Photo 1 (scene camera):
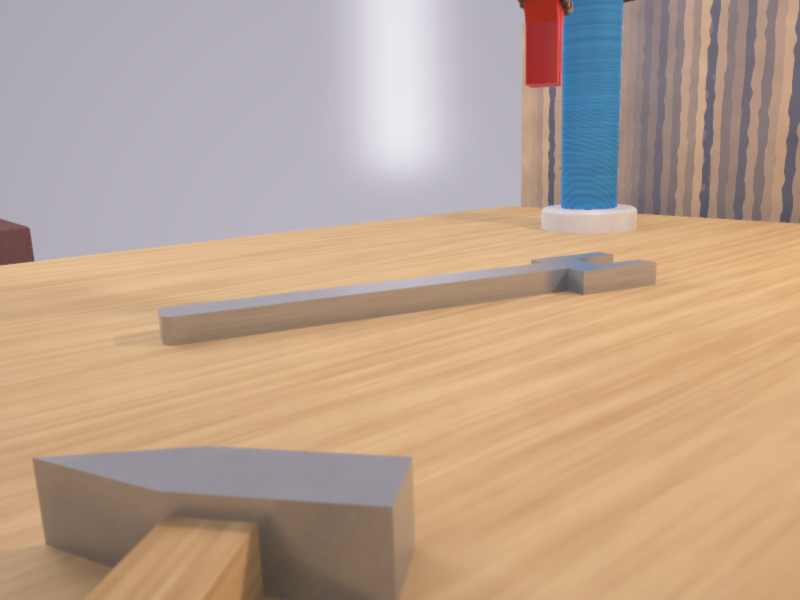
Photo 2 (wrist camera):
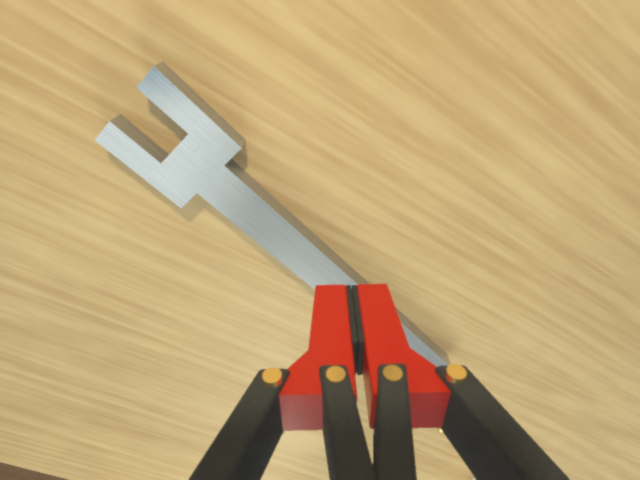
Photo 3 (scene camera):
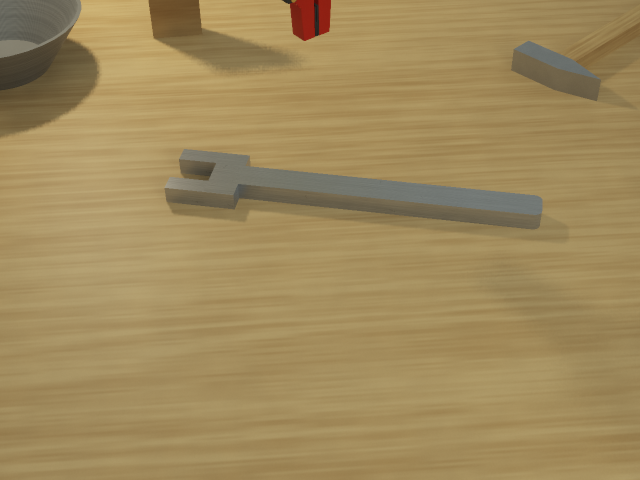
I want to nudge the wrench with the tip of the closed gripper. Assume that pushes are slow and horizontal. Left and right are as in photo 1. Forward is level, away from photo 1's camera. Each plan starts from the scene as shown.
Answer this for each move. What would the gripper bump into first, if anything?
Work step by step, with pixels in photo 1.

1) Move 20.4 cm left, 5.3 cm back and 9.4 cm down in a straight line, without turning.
Path of the gripper's tip: [543, 85] to [87, 321]
Height above the table: 11.1 cm to 1.6 cm
Nothing is in the way.
Answer: Nothing

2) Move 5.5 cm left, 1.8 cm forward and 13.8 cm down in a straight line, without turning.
Path of the gripper's tip: [543, 85] to [431, 359]
Height above the table: 11.1 cm to -2.8 cm
After 10.6 cm, a finger hits the wrench at [451, 282].
Answer: The wrench
